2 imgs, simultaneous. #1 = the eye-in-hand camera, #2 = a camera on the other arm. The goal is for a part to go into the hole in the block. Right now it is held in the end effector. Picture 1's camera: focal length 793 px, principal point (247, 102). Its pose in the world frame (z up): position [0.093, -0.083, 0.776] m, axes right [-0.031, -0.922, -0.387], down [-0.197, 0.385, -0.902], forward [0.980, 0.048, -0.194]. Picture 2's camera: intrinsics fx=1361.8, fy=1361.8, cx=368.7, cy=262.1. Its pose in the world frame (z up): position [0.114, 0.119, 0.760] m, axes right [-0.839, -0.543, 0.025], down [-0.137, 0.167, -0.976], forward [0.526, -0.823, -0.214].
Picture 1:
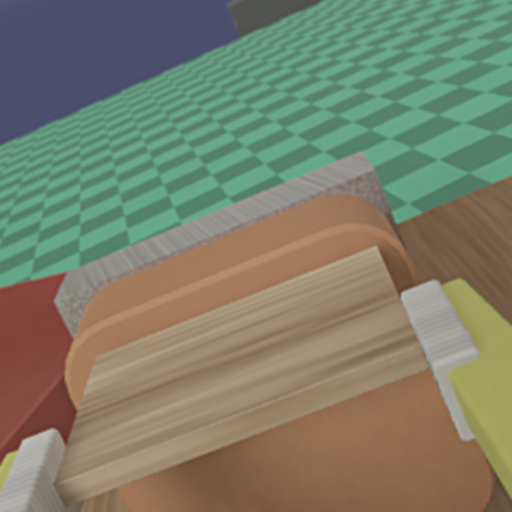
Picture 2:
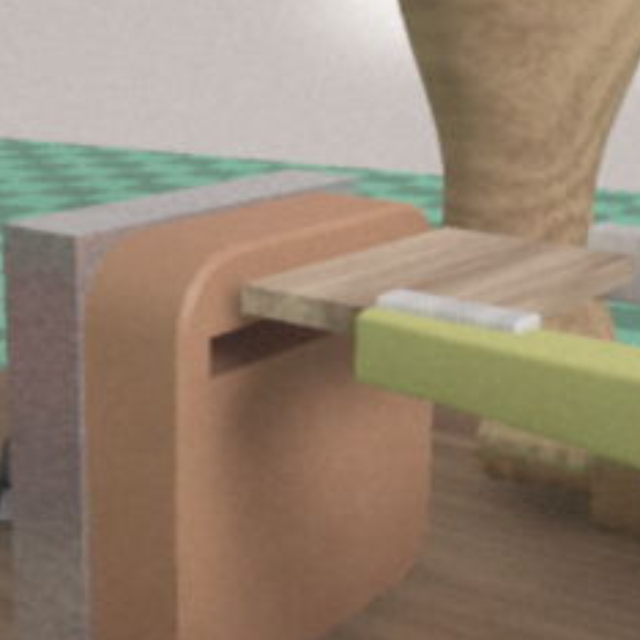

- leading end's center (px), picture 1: (238, 310)
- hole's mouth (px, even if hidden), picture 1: (243, 345)
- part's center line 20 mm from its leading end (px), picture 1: (239, 367)
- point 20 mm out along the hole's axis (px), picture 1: (246, 404)
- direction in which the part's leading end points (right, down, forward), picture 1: [-0.01, -0.21, 0.98]
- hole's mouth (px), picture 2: (326, 317)
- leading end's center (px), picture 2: (354, 265)
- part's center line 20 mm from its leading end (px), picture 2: (462, 283)
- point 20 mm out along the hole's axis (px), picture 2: (434, 338)
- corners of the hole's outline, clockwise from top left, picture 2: (209, 337), (421, 267), (419, 301), (209, 379)
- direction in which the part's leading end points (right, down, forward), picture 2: [-0.83, -0.14, 0.54]
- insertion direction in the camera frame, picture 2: [-0.84, -0.14, 0.53]
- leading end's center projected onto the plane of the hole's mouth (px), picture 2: (337, 262)
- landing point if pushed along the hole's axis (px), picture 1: (238, 302)
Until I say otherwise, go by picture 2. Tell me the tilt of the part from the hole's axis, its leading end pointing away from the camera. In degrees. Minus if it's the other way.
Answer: 1.1
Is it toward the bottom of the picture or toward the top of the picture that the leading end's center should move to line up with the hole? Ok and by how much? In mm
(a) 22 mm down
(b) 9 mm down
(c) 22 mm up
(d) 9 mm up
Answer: b
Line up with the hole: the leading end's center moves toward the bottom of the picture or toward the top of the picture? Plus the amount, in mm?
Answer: down, 9 mm
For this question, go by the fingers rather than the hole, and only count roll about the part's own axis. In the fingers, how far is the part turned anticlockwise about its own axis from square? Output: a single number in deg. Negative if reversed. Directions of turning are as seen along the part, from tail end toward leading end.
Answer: 0.0
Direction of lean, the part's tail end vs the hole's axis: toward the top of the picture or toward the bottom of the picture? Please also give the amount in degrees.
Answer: down, 0.4°
